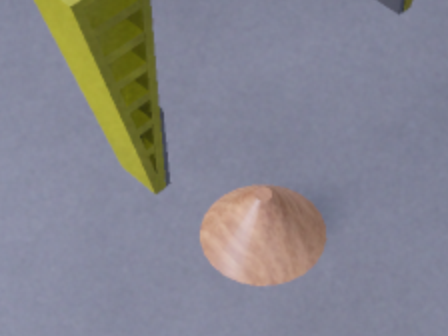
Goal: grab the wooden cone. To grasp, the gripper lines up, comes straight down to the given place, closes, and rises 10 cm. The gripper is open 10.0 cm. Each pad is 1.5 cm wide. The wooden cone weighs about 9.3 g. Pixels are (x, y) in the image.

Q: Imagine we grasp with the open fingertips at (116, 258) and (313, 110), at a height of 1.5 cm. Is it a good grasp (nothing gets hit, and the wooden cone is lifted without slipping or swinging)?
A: No
